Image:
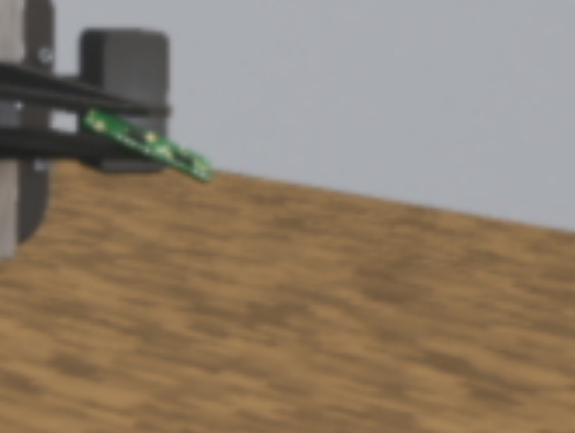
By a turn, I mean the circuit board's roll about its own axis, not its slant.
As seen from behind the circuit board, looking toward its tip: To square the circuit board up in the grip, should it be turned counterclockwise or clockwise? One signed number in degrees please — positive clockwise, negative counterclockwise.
22

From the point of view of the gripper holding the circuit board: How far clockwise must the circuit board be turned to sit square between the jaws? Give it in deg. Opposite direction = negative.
22

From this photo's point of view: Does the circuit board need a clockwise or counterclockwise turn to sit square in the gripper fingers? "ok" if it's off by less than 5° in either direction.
counterclockwise
